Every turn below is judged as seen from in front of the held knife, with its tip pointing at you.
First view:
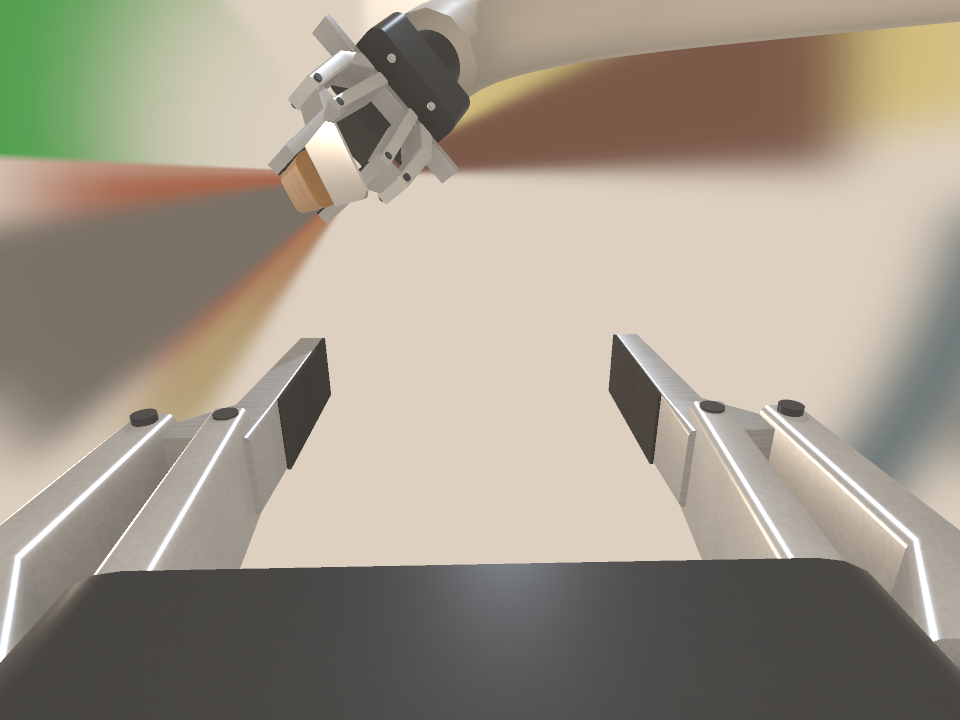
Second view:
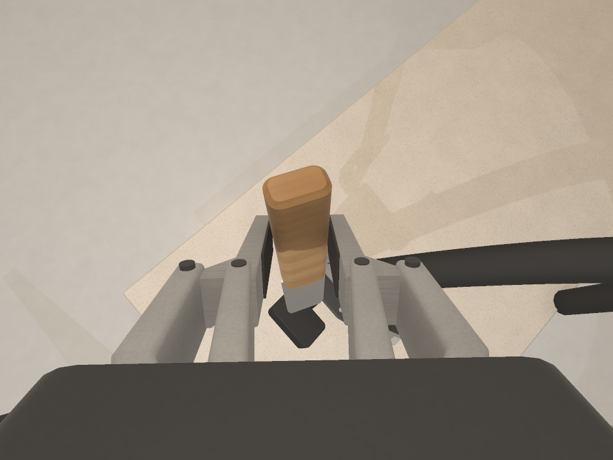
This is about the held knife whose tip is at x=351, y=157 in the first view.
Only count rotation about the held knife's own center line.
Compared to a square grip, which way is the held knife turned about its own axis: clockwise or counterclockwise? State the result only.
clockwise
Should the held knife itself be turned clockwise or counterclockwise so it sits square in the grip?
counterclockwise
